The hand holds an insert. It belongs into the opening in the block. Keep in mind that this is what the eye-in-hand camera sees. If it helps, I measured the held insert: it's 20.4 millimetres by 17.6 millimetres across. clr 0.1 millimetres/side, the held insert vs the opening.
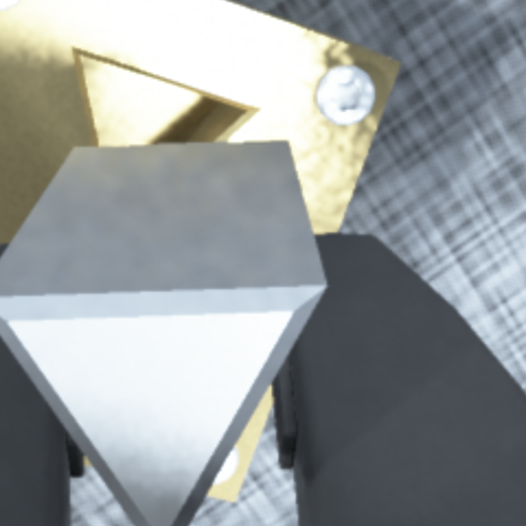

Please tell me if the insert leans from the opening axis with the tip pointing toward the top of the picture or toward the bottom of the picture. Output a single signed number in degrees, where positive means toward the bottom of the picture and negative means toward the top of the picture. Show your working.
Tip at (184,202)
50 mm back along its center line: (159,360)
If it were straight, that would be at (309,385)
The difference has a component of 28.8 px toward the top of the picture
At about 14.86 px/mm, that's 28.8 / 14.86 = 1.9 mm
Its back end leans asin(1.9 / 50) = 2° that way, so its tip points toward the bottom of the picture
Answer: +2
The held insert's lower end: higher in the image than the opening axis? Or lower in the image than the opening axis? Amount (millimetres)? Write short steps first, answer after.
Tip at (184,202), opening at (150,134)
Gap along the axis ≈ 29.4 mm
Pushed straight in, it lands at (144,143)
Its miss has a component of 9.0 px toward the bottom of the picture
Scale that way ≈ 8.57 px/mm
Offset = 9.0 / 8.57 = 1.1 mm
Answer: Lower, 1.1 mm
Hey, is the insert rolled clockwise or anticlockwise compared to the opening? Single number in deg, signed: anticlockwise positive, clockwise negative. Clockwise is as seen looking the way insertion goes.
+21
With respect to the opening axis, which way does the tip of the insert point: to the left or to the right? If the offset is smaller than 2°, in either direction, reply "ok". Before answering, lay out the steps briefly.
Tip at (184,202)
50 mm back along its center line: (159,360)
If it were straight, that would be at (309,385)
The difference has a component of 148.0 px to the left
At about 15.61 px/mm, that's 148.0 / 15.61 = 9.5 mm
Its back end leans asin(9.5 / 50) = 11° that way, so its tip points to the right
Answer: Right
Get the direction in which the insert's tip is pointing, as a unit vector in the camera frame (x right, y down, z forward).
[0.03, -0.32, 0.95]
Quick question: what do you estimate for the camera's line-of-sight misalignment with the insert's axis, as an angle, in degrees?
11°
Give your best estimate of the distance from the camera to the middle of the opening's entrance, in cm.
16.3 cm
